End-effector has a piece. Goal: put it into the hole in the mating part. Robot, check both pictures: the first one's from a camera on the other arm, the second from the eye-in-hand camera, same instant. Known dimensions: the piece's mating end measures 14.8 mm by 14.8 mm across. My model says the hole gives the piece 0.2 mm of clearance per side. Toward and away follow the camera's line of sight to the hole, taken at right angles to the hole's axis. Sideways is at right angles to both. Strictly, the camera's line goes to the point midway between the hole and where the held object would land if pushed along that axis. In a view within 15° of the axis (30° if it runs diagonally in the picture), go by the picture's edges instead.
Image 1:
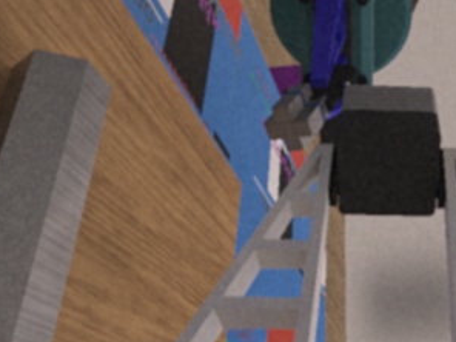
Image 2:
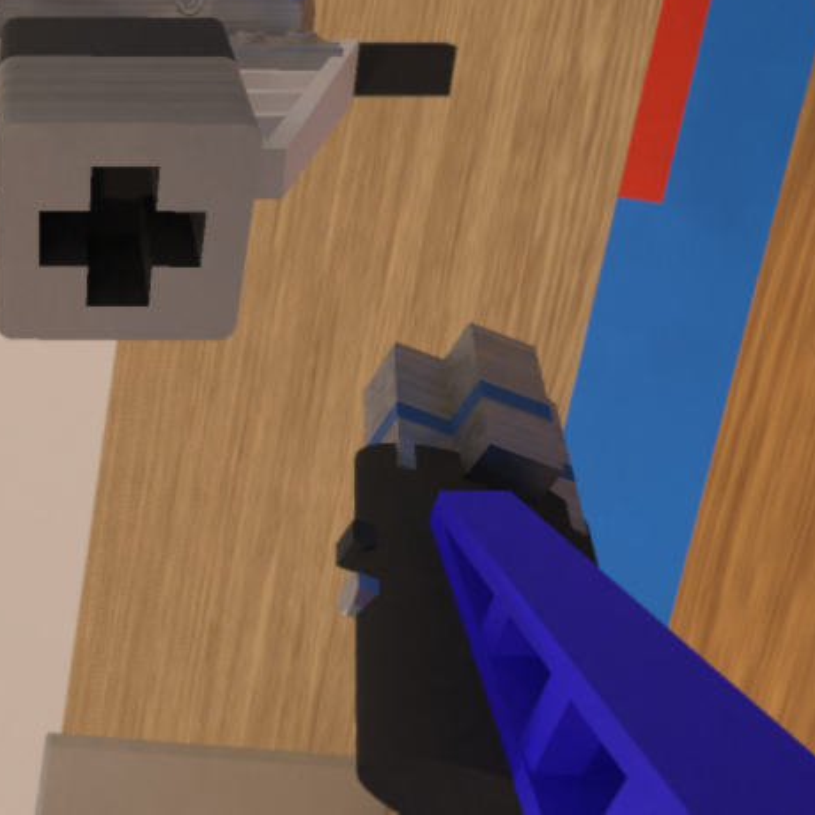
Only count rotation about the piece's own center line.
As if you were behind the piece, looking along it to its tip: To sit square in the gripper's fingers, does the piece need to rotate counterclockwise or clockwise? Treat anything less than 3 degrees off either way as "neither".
counterclockwise
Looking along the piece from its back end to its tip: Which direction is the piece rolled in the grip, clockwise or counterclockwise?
clockwise
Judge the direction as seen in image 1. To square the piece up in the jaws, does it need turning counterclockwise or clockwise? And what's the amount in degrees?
clockwise, 15 degrees
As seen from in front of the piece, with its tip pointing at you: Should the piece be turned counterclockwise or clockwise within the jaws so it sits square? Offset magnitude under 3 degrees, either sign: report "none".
clockwise
